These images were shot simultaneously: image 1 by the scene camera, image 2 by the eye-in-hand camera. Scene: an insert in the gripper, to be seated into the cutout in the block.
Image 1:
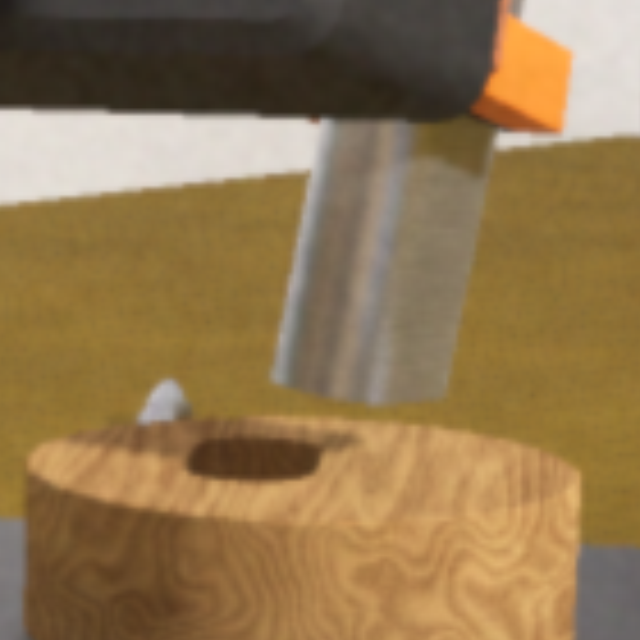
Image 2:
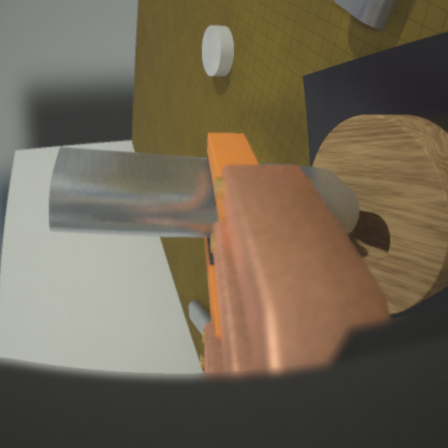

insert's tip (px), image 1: [358, 387]
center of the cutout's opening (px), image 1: [253, 458]
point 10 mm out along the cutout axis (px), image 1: [255, 399]
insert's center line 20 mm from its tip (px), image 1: [381, 270]
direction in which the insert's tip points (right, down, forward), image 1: [-0.16, 0.97, 0.19]
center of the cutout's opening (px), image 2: [358, 233]
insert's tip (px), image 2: [332, 200]
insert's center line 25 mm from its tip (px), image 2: [286, 198]
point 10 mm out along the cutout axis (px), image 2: [343, 237]
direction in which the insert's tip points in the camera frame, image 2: [0.97, 0.07, 0.24]
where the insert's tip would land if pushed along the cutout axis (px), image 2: [351, 196]
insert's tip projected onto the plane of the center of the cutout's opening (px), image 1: [356, 457]

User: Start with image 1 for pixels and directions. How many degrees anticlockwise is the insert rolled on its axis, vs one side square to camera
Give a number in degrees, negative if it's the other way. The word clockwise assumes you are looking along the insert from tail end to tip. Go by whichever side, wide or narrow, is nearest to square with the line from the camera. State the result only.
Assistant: -26.4

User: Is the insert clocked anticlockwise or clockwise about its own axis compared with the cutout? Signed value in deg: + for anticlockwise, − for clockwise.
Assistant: -24.9

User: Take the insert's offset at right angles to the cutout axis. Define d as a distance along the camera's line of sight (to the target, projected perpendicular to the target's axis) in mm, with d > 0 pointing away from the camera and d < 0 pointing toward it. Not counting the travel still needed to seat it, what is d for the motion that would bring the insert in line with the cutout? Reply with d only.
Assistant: -4.2

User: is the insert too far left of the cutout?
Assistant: no

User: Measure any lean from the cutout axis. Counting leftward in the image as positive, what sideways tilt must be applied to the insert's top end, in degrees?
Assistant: 9.0°

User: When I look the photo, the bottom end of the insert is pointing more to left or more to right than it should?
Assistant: left
